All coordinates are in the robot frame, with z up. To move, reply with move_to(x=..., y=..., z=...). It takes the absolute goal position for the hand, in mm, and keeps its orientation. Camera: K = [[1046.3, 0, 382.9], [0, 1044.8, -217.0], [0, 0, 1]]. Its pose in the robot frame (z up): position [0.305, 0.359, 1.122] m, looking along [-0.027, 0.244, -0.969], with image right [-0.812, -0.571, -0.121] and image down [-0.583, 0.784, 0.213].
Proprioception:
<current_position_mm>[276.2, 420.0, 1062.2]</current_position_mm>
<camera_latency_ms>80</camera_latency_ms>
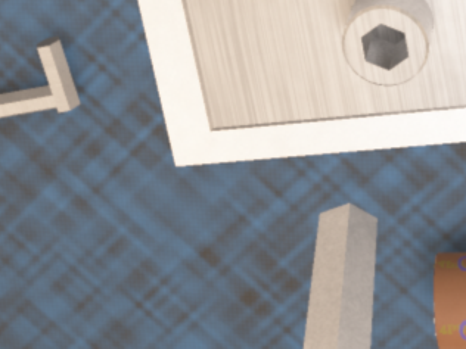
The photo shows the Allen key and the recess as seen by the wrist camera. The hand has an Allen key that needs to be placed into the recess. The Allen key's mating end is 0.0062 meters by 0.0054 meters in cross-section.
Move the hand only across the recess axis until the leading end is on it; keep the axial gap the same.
move_to(x=276.9, y=420.7, z=1062.2)
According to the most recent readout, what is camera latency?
80 ms
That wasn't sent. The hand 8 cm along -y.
move_to(x=276.2, y=340.0, z=1062.2)
